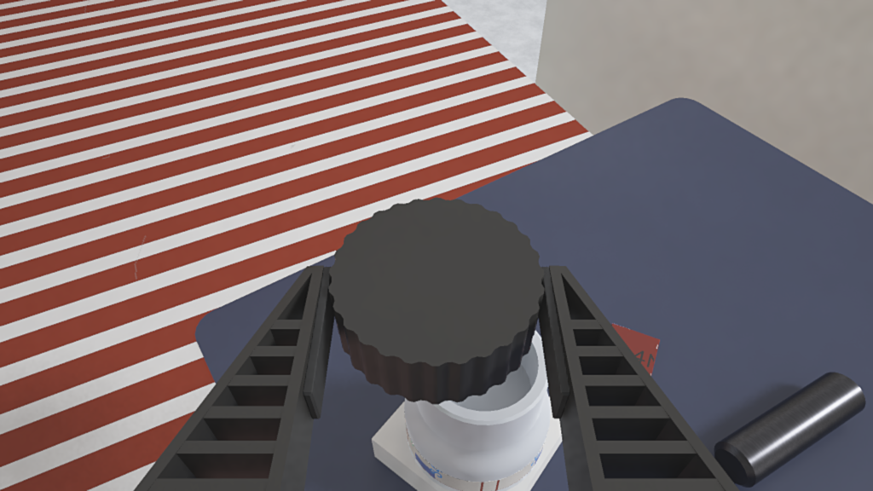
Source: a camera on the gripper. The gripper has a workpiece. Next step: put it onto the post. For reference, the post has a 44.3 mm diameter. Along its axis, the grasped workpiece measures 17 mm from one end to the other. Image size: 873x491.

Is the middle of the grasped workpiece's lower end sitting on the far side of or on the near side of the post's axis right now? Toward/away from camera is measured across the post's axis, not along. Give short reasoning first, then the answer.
Lower end at (436, 313), post at (482, 359)
Gap along the axis ≈ 39.2 mm
Pushed straight on, it lands at (436, 387)
Its miss has a component of 31.6 px to the near side
Scale that way ≈ 2.79 px/mm
Offset = 31.6 / 2.79 = 11.3 mm
Final answer: near side
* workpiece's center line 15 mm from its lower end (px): (436, 277)
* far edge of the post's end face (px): (483, 306)
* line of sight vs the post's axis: 32°
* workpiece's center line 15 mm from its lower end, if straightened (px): (436, 276)
